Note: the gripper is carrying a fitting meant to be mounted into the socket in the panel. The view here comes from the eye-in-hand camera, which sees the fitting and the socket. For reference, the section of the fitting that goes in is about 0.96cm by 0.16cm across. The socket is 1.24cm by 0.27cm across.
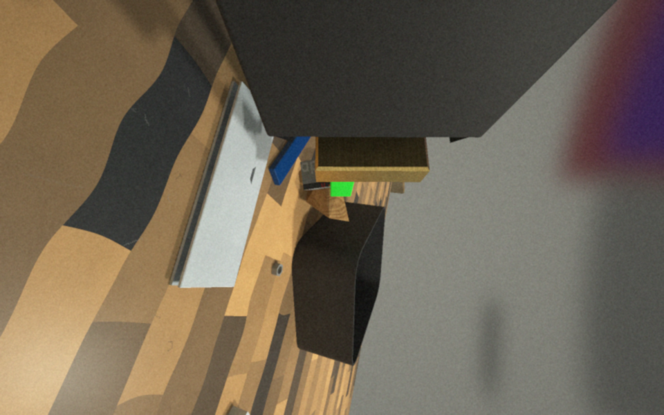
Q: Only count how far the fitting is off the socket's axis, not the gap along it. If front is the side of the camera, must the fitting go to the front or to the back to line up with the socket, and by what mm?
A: To the front, 7.1 mm.
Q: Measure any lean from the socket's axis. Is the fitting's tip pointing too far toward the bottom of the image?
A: Yes
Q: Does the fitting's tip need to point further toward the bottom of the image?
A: No
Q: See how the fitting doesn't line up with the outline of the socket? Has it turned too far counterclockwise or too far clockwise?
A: counterclockwise
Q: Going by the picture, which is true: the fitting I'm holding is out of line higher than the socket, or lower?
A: higher
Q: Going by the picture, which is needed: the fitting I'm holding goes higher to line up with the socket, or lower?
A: lower
